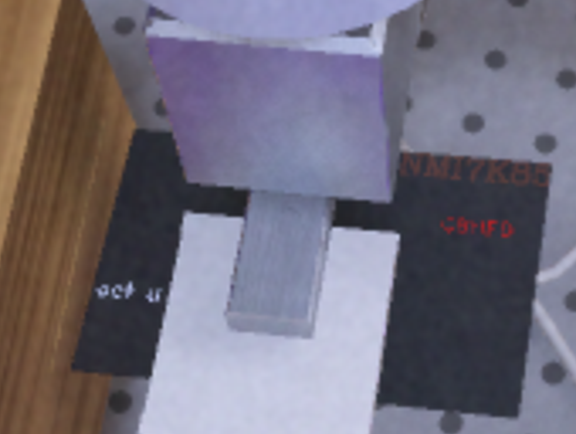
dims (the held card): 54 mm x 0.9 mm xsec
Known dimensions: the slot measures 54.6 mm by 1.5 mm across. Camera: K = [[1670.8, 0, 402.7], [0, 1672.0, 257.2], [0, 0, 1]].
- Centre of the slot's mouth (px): [78, 243]
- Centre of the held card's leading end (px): [103, 245]
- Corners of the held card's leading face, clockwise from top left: [132, 134], [133, 136], [73, 364], [71, 362]
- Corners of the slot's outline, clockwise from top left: [103, 122], [104, 126], [51, 370], [49, 367]
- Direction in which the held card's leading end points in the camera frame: [-0.98, -0.09, 0.16]
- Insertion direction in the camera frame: [-0.99, -0.10, 0.09]
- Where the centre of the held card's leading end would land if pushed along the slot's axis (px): [77, 242]
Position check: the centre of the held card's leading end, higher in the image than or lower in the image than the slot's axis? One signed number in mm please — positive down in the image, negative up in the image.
0
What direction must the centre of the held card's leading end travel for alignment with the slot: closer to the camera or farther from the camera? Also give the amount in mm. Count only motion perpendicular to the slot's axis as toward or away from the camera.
Hard to tell from this view: probably between 5 mm closer and 6 mm farther. A closer look or another angle would help.
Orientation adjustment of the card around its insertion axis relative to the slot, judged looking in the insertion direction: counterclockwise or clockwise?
counterclockwise
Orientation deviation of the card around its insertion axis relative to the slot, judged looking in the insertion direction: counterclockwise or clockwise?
clockwise
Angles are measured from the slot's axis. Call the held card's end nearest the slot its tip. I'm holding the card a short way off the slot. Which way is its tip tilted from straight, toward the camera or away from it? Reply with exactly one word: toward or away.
away
